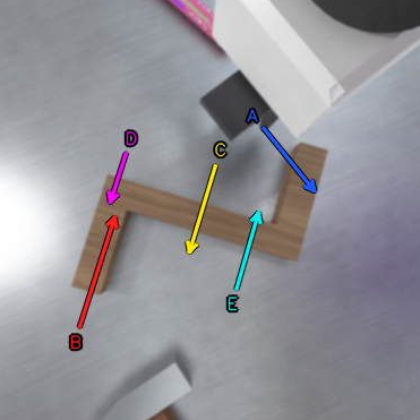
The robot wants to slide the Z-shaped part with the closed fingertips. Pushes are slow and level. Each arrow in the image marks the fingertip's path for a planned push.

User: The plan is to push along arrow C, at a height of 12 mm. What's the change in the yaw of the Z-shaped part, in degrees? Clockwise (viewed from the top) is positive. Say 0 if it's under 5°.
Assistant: 0
